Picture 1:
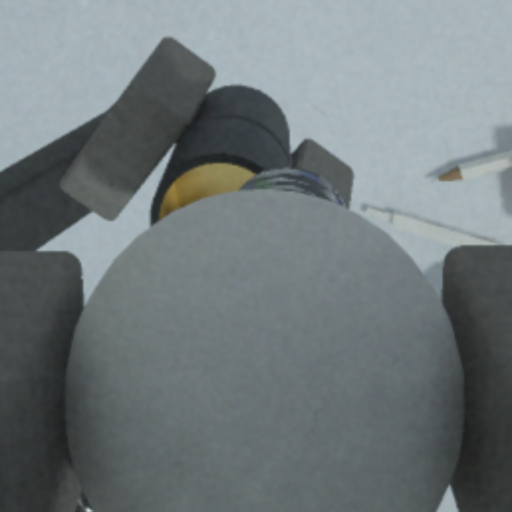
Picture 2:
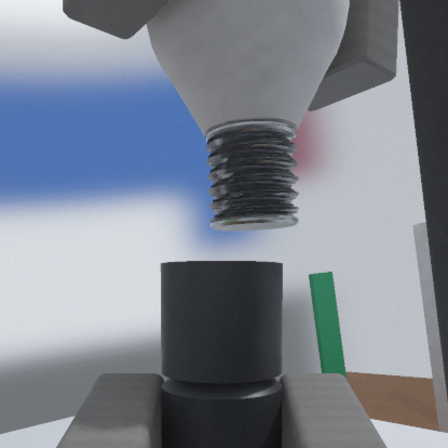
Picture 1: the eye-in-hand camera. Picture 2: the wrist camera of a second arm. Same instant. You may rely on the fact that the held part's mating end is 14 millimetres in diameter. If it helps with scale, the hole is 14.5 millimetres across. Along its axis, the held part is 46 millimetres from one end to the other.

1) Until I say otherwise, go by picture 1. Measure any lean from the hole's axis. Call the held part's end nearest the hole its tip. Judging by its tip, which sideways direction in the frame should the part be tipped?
Left
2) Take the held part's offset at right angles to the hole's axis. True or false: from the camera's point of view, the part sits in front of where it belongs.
True
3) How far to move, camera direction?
3 mm away from the camera.
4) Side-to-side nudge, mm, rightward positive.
-8 mm
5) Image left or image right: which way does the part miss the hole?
Image right
